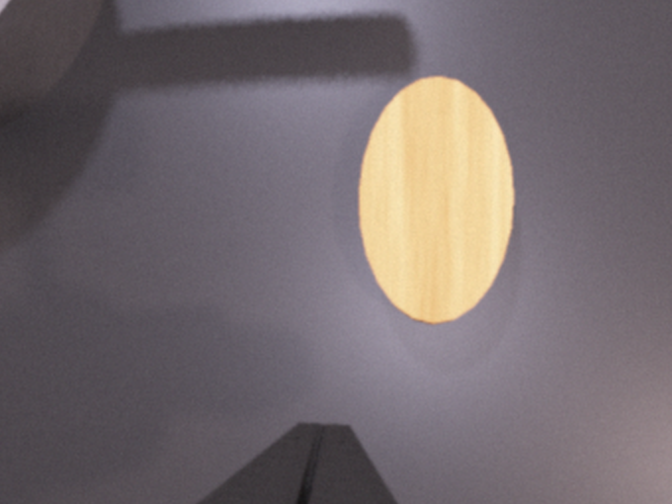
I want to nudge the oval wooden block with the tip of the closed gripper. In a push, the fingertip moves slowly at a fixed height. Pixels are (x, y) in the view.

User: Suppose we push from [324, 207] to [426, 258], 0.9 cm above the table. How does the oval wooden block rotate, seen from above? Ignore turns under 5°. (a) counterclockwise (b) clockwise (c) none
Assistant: a
